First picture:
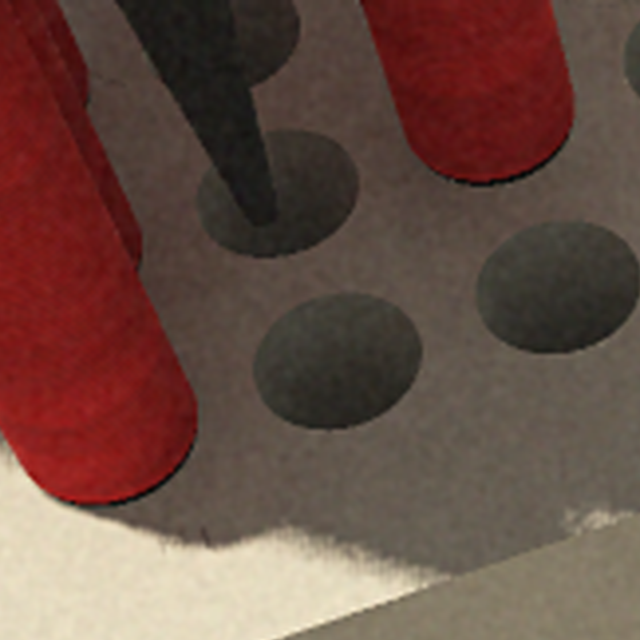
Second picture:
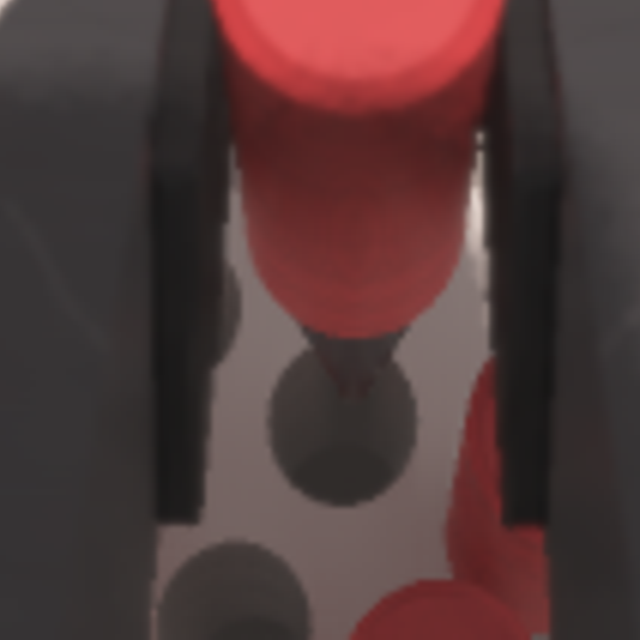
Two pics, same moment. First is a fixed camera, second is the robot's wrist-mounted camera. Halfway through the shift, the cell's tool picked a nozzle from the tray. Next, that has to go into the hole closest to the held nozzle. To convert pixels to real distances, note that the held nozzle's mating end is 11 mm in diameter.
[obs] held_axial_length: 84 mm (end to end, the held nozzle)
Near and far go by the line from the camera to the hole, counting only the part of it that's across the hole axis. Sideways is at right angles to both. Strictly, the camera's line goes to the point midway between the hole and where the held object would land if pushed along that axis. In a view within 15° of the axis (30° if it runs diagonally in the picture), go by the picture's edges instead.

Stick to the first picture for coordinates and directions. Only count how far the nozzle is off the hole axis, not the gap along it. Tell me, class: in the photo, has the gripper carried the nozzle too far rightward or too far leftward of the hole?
It has carried it too far leftward.
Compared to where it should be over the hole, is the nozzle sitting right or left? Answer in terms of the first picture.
left
